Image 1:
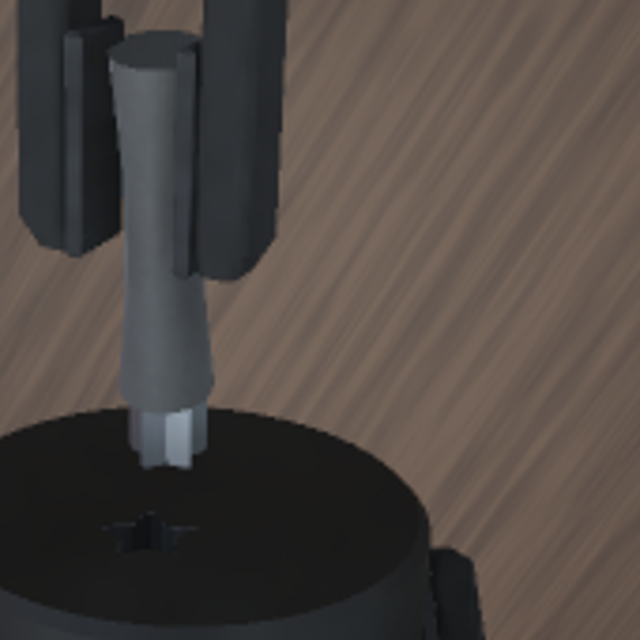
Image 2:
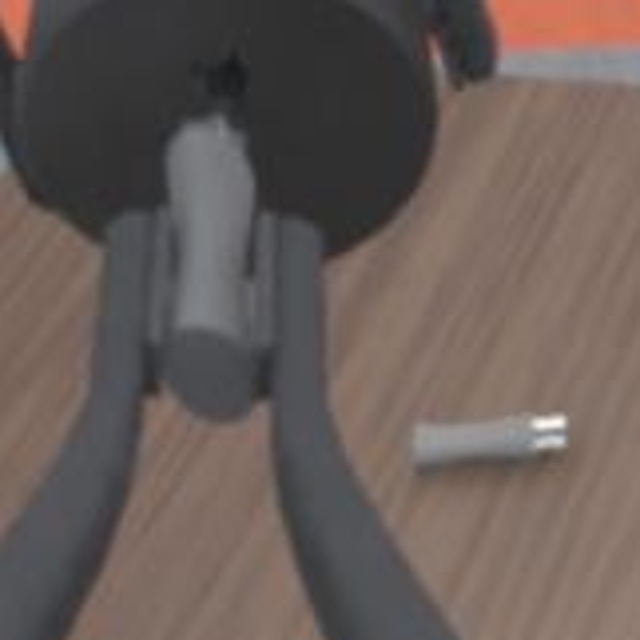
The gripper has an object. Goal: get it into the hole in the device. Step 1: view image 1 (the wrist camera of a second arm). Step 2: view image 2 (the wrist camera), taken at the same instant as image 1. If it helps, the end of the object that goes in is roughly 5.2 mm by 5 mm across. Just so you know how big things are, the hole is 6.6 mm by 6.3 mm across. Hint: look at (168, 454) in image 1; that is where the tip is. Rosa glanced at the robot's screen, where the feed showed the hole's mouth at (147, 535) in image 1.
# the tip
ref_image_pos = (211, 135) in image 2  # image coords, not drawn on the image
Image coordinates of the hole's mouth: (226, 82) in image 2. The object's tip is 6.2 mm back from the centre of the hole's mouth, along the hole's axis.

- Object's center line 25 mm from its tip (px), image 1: (161, 93)
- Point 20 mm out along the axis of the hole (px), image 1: (153, 262)
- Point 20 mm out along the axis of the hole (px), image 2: (220, 245)
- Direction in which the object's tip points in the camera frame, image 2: [-0.04, -0.61, 0.79]
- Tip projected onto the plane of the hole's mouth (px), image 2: (213, 88)
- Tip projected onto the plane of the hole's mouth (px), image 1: (166, 534)
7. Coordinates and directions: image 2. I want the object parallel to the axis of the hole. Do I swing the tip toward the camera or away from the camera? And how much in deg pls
Toward, 2.0°
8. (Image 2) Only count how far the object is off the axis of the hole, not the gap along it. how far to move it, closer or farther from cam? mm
closer, 0.7 mm
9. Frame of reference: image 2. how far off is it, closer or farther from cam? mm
farther, 0.7 mm
